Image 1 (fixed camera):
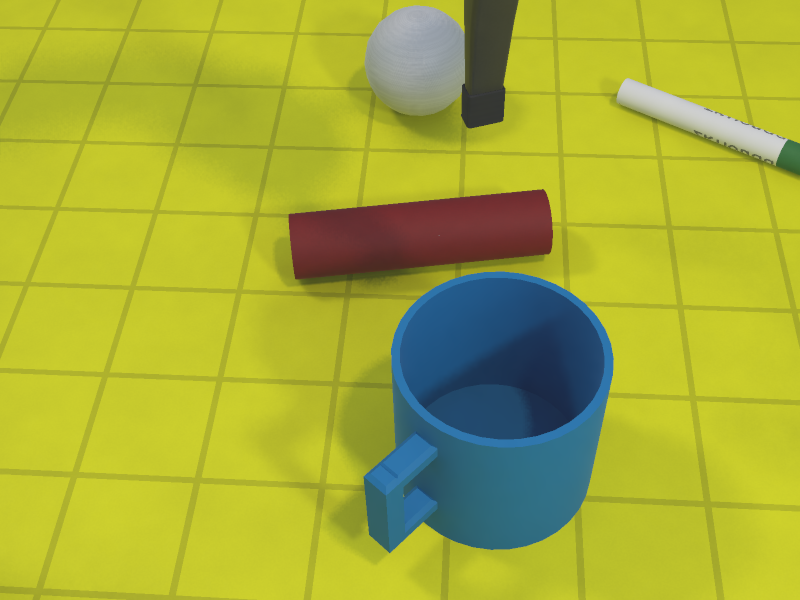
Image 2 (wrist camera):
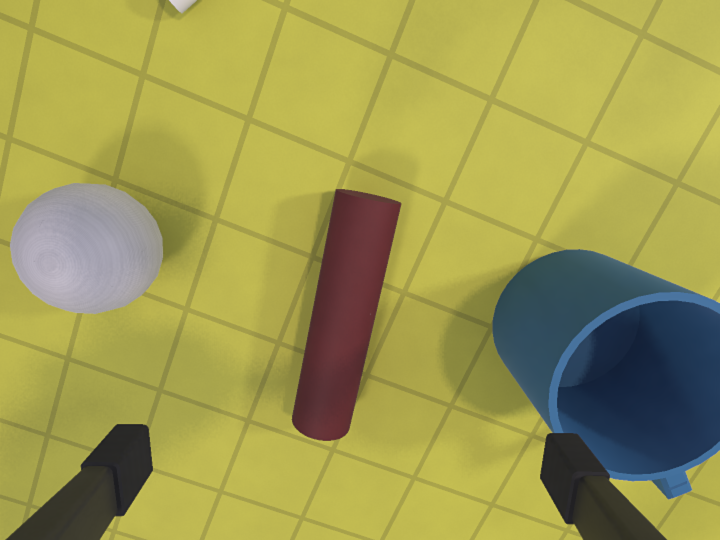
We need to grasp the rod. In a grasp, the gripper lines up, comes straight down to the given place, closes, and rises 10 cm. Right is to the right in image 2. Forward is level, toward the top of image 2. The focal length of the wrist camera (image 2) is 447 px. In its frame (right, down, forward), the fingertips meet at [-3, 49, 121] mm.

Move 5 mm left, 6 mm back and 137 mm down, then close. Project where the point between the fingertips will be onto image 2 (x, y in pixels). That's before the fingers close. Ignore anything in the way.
[343, 304]

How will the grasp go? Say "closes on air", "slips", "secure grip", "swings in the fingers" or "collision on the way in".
secure grip

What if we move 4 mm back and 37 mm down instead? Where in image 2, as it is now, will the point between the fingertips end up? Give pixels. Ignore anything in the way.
[350, 393]

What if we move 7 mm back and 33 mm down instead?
[350, 408]

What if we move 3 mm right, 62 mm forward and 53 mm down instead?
[357, 201]
